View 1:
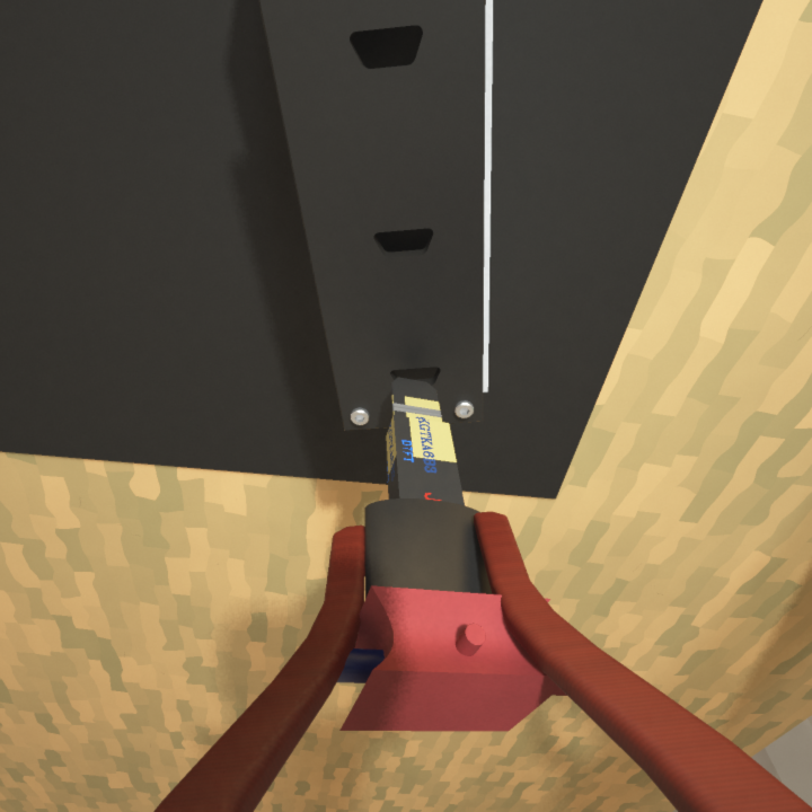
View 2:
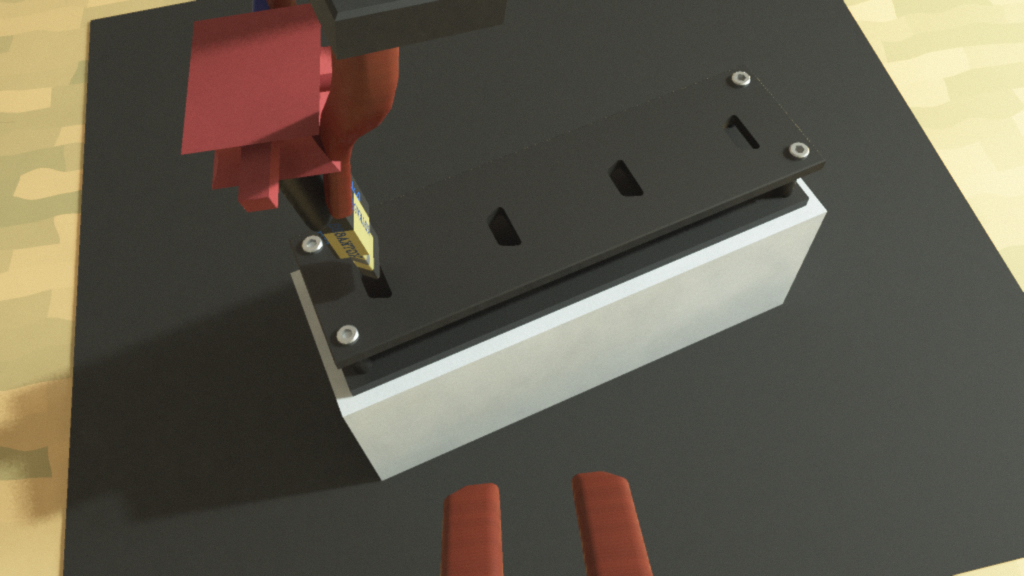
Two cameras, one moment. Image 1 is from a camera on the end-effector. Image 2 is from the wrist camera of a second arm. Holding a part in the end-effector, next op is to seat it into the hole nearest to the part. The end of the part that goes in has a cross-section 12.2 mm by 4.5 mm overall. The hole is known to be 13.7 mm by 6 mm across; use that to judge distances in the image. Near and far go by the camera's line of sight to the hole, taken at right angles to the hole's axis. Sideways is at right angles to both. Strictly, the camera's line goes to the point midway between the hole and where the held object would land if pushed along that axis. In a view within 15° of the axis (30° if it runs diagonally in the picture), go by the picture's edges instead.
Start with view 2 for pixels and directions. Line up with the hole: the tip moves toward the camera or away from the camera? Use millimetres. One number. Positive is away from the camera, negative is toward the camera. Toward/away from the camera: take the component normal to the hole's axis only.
-1.3
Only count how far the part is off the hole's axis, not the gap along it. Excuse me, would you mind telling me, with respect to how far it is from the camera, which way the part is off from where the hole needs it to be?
Too far from the camera
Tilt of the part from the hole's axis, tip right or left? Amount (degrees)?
right, 6°
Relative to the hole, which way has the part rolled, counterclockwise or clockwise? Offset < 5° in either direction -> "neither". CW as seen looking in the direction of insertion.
clockwise
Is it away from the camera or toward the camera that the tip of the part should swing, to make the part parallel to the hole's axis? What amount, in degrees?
toward, 4°
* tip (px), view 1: [411, 384]
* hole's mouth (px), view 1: [415, 377]
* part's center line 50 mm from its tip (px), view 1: [431, 551]
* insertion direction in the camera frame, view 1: [0.00, -0.58, 0.81]
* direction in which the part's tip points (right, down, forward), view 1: [-0.07, -0.66, 0.75]
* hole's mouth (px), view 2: [373, 279]
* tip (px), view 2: [373, 263]
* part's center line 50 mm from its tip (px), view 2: [305, 157]
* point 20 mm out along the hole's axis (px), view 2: [357, 237]
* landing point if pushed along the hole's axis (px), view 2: [377, 274]
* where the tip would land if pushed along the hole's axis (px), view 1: [410, 373]
